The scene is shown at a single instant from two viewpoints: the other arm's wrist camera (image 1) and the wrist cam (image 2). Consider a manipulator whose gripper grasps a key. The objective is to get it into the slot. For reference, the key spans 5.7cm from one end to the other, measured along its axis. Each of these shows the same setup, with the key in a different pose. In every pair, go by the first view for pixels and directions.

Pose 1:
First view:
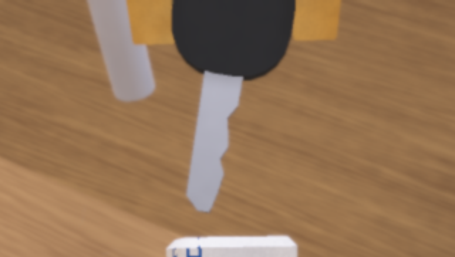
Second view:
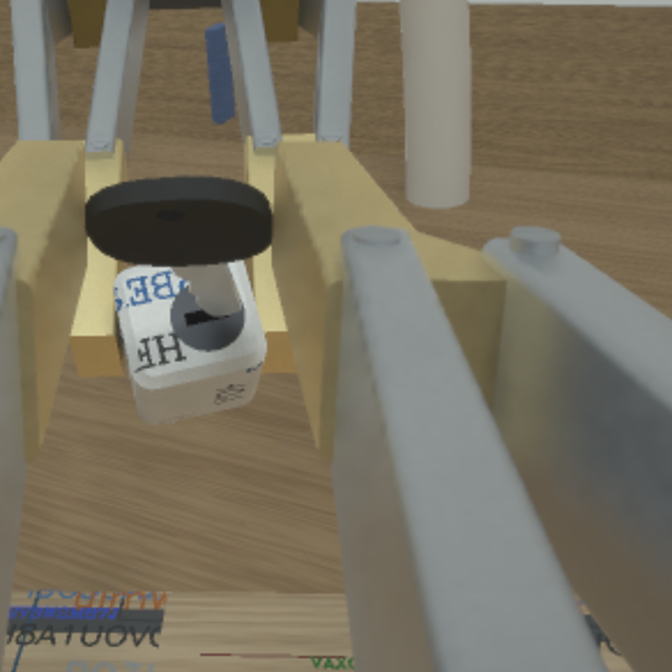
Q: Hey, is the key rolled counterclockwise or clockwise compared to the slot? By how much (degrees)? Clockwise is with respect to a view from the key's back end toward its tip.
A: 13° clockwise

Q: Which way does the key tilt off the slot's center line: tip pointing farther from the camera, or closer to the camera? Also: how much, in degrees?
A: 2° closer

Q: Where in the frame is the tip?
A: (203, 211)

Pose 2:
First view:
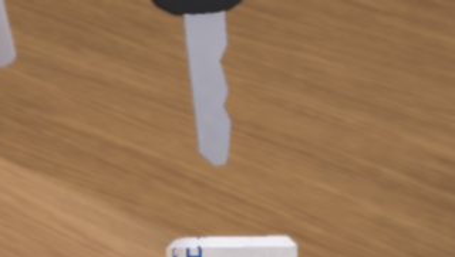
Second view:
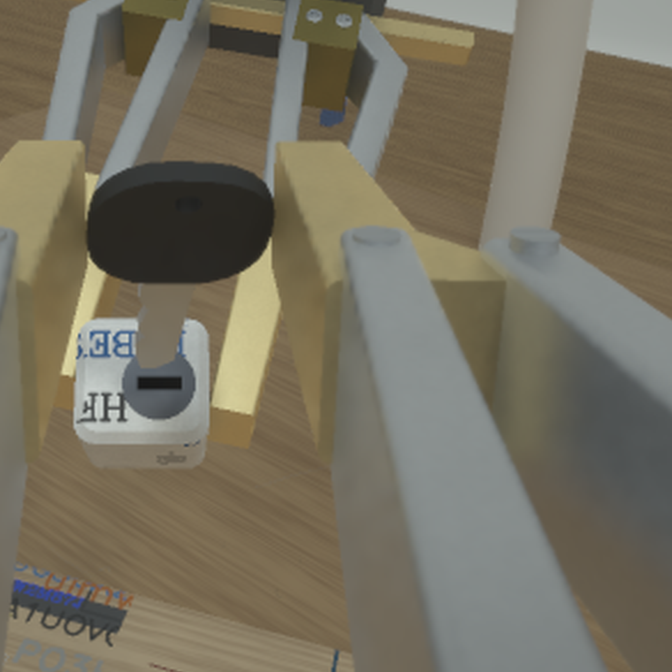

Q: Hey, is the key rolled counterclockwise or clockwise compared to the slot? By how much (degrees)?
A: 3° counterclockwise

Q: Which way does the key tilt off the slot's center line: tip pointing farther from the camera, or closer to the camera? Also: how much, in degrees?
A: 13° farther

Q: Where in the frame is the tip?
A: (219, 164)

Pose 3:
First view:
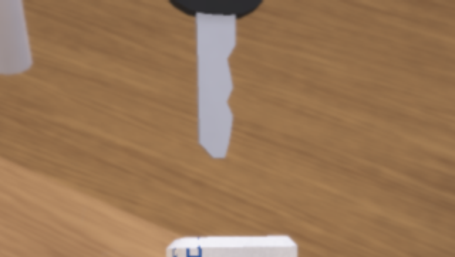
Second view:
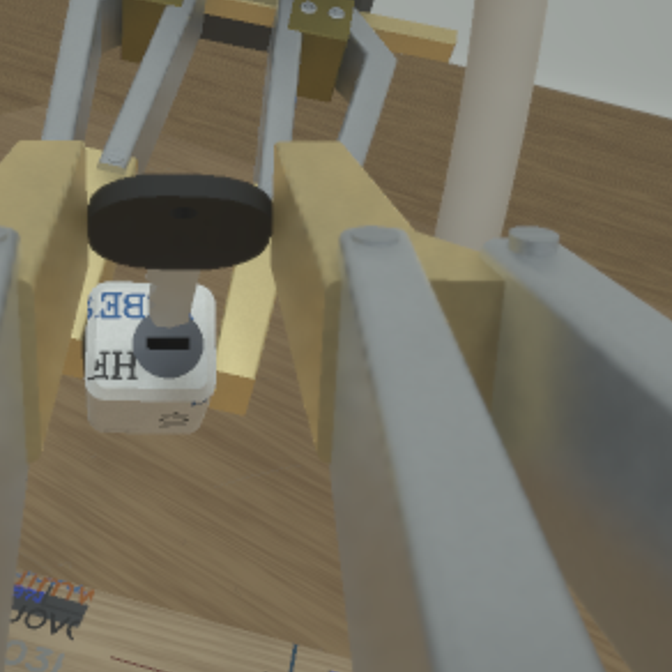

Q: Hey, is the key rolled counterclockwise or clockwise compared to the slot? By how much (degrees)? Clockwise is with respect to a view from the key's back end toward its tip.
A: 0°

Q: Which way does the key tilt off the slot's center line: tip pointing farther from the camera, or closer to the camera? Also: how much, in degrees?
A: 0°

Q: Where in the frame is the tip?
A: (218, 158)

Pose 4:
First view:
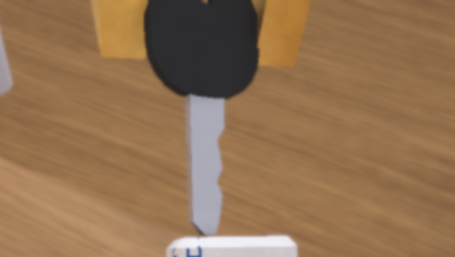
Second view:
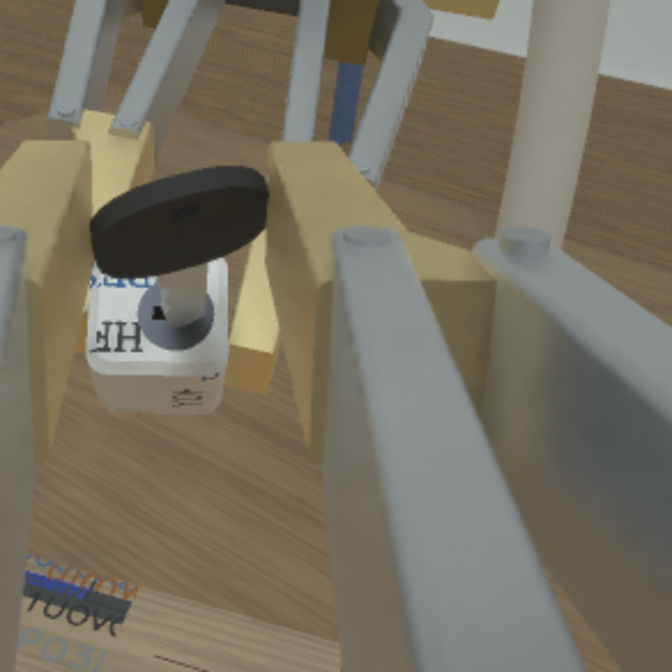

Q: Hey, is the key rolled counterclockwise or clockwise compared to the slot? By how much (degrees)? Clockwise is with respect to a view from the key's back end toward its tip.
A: 17° counterclockwise

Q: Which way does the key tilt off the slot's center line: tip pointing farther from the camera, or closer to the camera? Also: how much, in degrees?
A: 0°

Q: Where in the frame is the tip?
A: (208, 235)
